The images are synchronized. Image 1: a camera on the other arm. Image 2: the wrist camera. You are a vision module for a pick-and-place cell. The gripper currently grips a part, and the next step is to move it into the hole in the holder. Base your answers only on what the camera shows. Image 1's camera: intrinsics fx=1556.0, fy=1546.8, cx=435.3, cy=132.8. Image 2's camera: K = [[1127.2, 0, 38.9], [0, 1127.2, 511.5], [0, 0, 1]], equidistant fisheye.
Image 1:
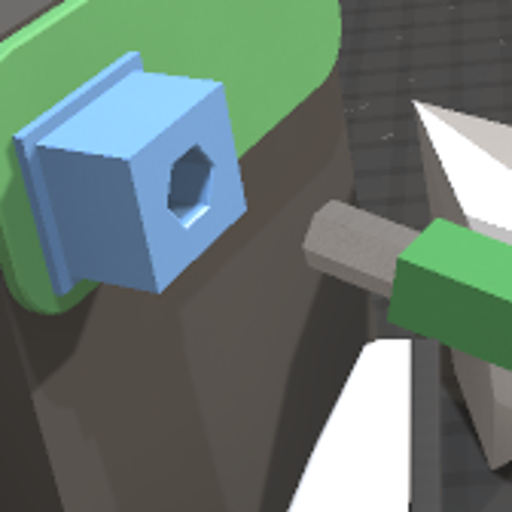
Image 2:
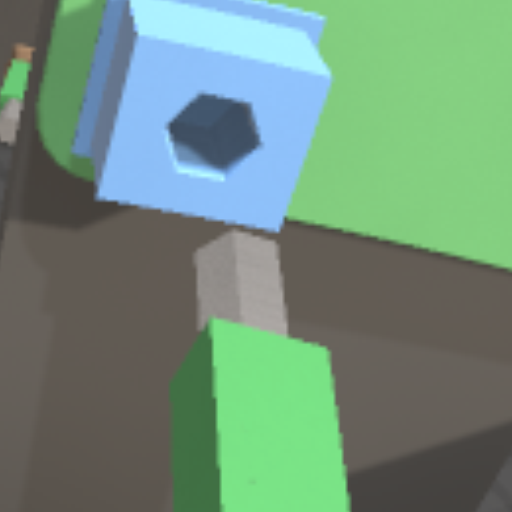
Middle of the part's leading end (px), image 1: (319, 231)
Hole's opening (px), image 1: (191, 186)
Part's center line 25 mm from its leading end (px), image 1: (493, 300)
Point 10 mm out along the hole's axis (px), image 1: (255, 196)
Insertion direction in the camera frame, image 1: [-0.90, -0.12, 0.43]
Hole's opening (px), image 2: (212, 137)
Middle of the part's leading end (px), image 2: (237, 261)
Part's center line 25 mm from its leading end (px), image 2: (256, 466)
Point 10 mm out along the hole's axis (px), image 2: (225, 179)
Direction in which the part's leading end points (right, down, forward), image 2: [0.05, -0.84, 0.54]
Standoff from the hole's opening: 17.9 mm
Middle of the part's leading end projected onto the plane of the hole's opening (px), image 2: (214, 178)
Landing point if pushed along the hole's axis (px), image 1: (204, 212)
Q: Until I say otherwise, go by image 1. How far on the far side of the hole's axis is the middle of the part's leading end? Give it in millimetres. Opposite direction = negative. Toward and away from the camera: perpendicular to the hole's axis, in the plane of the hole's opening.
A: 4.1
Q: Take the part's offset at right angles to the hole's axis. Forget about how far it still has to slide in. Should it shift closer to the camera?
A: Yes
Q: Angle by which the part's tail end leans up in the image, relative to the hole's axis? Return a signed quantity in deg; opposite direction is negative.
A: -11
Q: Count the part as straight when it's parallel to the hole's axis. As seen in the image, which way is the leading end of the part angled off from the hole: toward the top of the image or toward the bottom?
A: top
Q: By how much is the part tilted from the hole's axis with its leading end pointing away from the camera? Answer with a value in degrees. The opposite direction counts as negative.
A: -7
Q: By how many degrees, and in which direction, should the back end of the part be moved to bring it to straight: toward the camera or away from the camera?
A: 7°, toward the camera
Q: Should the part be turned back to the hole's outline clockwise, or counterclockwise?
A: counterclockwise
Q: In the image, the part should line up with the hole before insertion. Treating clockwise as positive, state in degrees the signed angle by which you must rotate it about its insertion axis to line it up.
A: -6°
